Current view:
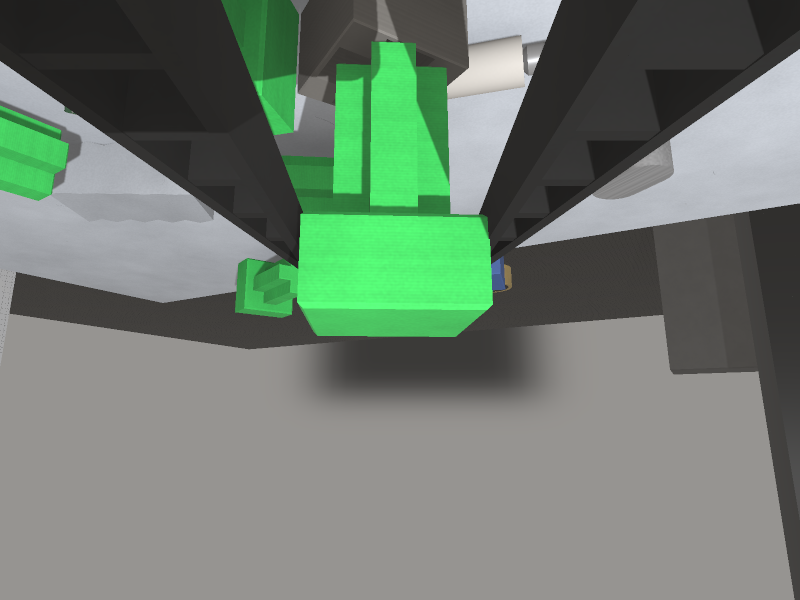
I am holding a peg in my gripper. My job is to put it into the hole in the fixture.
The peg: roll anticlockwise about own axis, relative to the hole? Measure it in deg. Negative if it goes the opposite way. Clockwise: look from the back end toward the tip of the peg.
+28

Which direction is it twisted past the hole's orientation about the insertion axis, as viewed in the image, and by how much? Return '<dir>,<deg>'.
counterclockwise,28

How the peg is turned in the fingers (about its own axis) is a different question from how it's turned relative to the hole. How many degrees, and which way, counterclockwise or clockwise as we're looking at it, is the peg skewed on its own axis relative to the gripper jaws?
3 degrees clockwise

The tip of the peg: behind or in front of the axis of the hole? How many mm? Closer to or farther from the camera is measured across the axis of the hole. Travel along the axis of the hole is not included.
6.5 mm in front

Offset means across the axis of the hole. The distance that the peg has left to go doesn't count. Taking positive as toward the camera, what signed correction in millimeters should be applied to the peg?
-6.5 mm

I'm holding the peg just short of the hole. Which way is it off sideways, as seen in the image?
Right.

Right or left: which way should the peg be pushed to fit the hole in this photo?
It should be pushed to the left.

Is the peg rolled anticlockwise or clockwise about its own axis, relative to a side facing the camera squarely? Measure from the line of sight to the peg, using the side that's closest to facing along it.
Clockwise
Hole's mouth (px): [380, 82]
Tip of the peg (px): [390, 76]
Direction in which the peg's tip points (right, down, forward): [0.00, -0.97, 0.23]
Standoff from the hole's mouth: 2.9 mm
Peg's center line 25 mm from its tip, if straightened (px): [390, 167]
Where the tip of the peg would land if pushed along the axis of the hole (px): [390, 66]
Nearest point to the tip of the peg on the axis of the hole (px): [379, 91]
